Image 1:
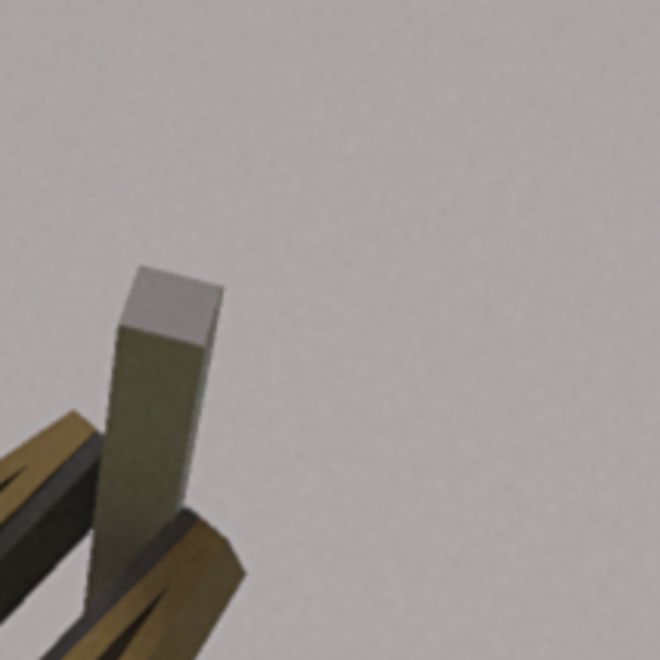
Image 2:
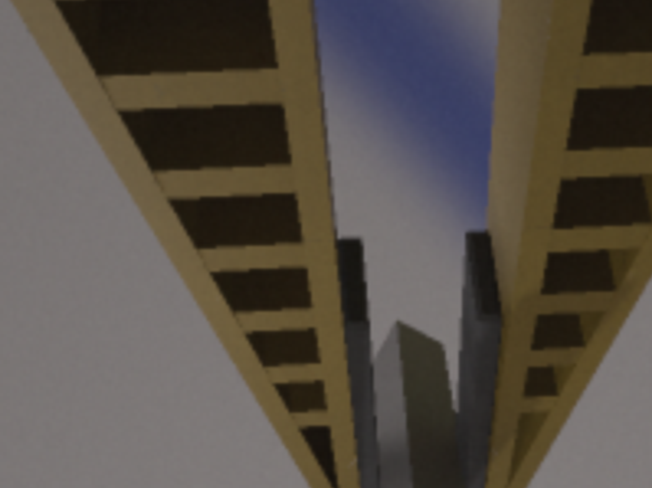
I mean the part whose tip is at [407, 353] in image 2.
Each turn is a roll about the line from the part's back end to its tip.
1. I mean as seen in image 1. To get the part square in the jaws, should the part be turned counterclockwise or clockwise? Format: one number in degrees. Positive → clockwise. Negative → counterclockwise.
32

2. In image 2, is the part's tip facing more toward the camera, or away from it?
Away

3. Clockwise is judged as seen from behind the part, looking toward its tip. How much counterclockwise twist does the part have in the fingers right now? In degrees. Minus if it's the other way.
-32

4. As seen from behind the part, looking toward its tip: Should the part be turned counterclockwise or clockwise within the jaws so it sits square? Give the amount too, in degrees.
32 degrees counterclockwise
